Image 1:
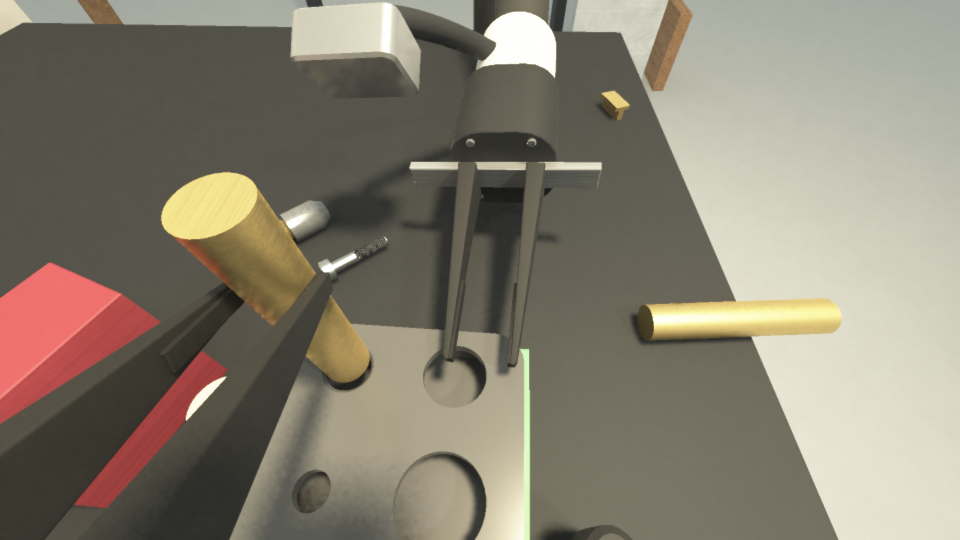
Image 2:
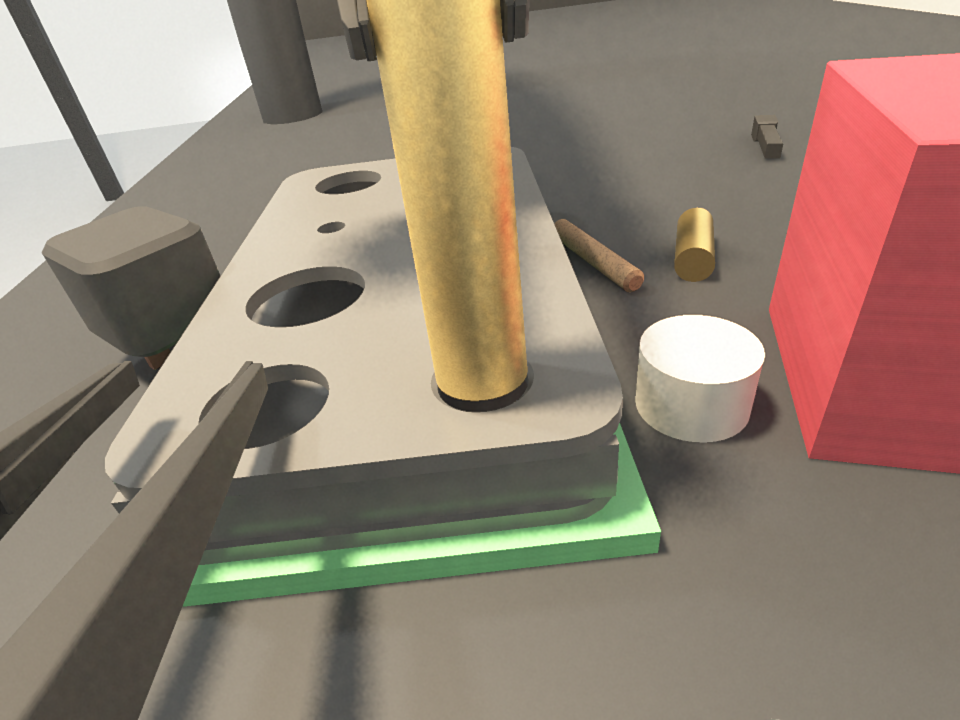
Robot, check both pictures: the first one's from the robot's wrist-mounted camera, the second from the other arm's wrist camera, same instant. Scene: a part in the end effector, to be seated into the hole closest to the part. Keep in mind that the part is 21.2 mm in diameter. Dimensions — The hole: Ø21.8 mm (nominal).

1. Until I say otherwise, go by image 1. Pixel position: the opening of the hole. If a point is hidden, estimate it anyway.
x=348, y=367
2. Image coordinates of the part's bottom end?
x=347, y=360
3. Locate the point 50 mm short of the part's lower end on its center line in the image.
x=306, y=314
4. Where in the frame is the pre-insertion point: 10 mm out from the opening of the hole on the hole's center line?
x=341, y=359
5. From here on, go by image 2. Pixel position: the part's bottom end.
x=481, y=372
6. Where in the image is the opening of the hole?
x=482, y=377
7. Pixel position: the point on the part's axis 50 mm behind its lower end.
x=452, y=147
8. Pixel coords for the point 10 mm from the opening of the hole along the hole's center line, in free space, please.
x=477, y=343
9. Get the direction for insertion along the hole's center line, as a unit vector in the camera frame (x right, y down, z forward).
[0.10, 0.80, 0.59]
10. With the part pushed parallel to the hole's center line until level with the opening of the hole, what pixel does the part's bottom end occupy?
x=482, y=383
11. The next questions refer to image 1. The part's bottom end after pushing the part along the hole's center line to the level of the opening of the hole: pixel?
x=349, y=363
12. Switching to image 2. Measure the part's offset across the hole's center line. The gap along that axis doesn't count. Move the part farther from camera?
Yes
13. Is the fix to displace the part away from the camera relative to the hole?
Yes
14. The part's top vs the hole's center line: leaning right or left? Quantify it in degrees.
0°
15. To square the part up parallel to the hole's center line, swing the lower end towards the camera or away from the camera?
Away
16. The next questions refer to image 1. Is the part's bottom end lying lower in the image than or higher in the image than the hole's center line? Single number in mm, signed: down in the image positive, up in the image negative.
-2.1
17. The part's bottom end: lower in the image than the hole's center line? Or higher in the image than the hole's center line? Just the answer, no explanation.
Higher
